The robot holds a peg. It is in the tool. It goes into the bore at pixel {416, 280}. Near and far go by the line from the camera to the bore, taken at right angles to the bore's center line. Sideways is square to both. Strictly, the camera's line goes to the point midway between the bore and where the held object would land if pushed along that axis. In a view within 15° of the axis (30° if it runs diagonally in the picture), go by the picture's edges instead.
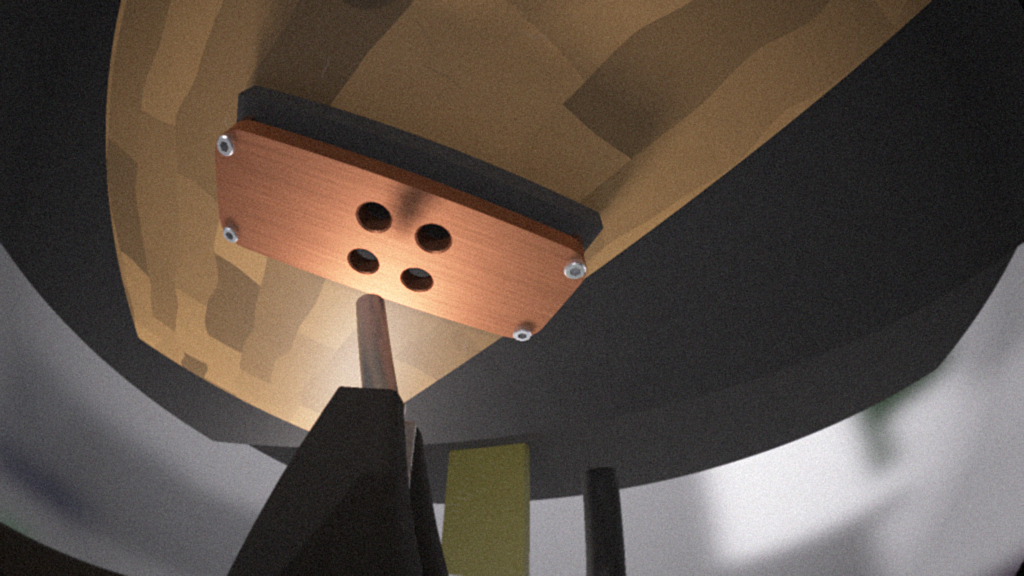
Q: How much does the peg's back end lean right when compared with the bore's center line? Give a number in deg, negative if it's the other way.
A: 18
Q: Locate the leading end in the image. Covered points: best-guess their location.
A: [370, 301]
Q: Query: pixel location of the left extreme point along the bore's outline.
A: [402, 275]
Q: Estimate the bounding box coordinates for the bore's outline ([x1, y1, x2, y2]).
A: [401, 268, 431, 291]
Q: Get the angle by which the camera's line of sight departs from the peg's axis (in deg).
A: 45
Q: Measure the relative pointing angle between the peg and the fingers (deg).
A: 18
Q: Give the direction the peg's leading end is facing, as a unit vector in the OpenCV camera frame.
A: [-0.32, -0.67, 0.66]
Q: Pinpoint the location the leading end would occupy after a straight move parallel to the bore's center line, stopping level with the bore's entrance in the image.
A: [379, 275]
